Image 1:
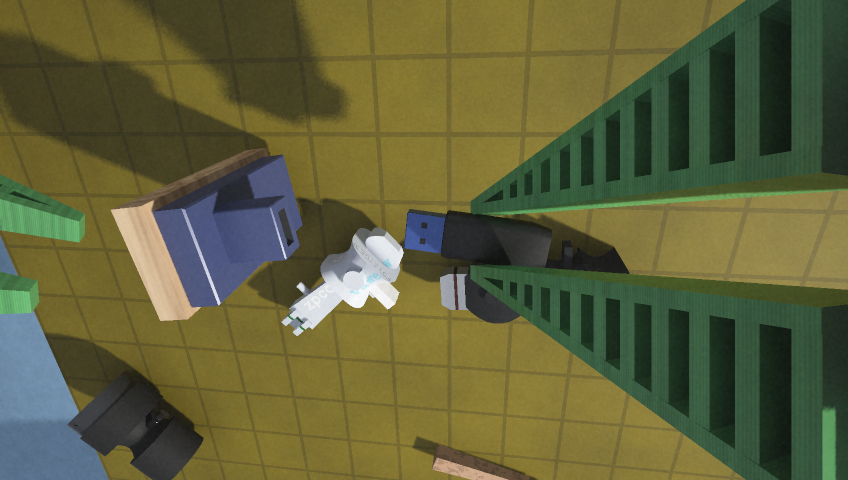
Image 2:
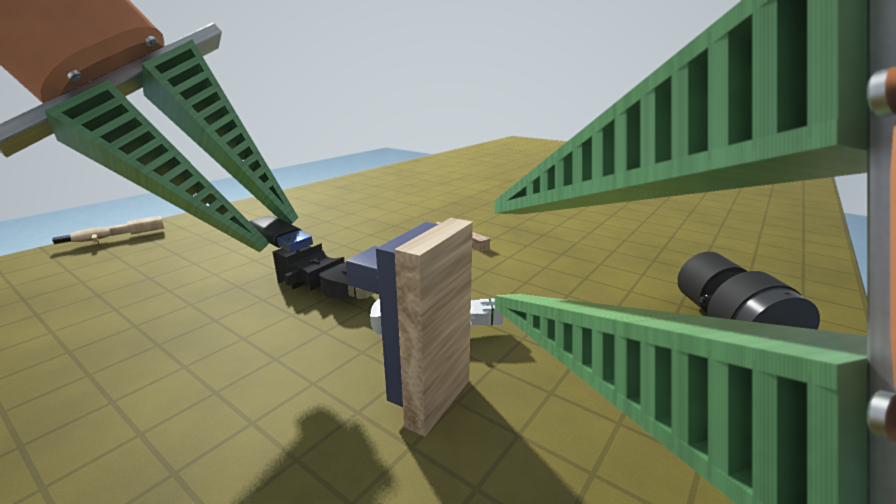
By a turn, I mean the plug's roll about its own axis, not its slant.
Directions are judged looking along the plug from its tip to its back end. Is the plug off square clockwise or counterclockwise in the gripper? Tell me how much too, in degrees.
clockwise, 20.6°
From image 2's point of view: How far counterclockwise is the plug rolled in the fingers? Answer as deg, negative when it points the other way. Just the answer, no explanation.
-20.6
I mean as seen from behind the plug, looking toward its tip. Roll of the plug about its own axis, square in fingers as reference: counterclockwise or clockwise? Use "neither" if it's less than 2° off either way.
counterclockwise
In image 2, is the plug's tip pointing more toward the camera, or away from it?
toward
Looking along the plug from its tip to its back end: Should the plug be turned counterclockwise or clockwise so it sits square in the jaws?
counterclockwise
